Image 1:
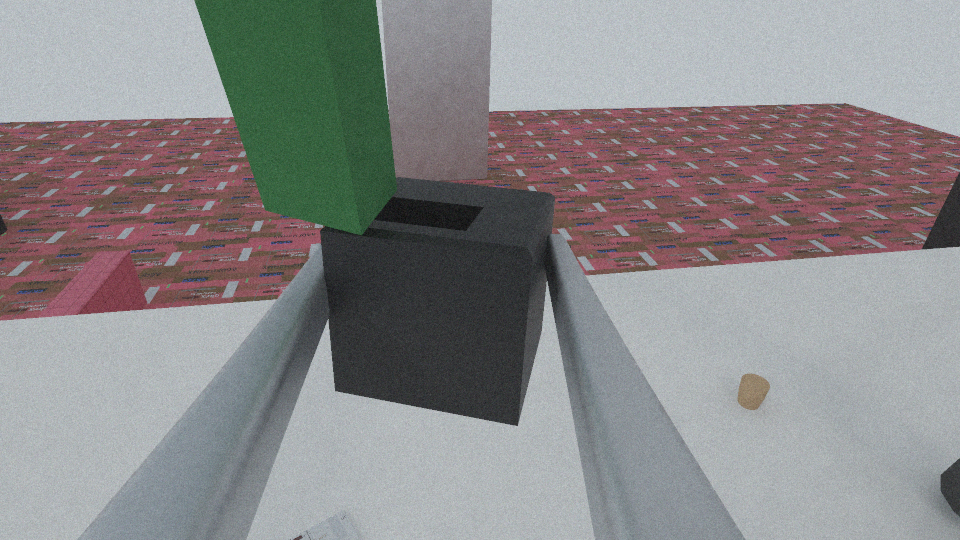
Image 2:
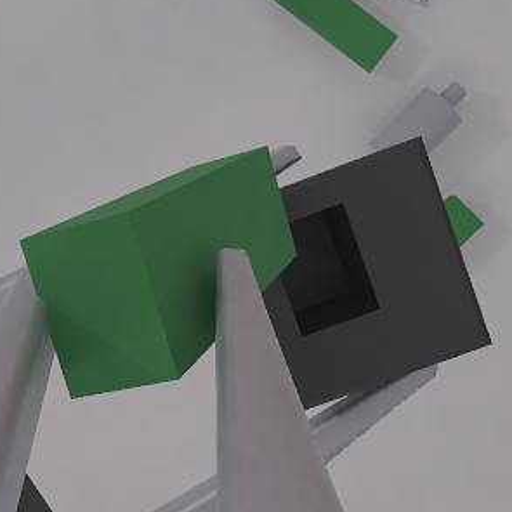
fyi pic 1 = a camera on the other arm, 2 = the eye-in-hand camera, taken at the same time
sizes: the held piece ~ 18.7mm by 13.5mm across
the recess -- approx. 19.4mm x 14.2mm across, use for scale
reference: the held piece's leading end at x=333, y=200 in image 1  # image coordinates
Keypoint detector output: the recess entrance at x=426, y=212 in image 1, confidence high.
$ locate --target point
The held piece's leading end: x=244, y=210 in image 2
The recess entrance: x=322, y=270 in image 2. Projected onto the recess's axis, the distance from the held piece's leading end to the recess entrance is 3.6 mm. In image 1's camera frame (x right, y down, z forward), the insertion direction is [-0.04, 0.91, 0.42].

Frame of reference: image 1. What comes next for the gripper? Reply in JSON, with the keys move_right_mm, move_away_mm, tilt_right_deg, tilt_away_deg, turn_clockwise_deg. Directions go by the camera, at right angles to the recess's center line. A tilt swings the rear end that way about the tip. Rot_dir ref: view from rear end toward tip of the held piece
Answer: {"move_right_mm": 16.8, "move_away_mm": 2.6, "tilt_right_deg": 4, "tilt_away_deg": 19, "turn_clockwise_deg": -5}

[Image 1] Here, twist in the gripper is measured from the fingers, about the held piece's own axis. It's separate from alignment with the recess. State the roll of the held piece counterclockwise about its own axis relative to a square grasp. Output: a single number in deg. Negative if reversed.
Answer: +18

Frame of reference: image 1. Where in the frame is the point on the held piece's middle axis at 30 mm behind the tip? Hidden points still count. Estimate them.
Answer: x=294, y=26

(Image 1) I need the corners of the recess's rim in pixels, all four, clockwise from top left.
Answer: x=363, y=218, x=392, y=196, x=484, y=207, x=465, y=231

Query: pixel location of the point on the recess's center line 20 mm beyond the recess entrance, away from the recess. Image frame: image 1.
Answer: x=425, y=104

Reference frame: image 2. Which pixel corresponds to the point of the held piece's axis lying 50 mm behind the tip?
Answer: x=134, y=284

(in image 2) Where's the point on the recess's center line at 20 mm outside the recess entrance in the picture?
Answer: x=338, y=279

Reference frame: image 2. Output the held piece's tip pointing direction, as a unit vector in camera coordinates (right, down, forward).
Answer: [0.33, -0.28, 0.90]

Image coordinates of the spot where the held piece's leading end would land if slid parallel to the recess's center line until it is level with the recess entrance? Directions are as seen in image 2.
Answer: x=243, y=210

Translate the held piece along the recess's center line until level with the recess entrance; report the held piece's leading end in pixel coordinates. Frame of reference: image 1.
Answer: x=334, y=219
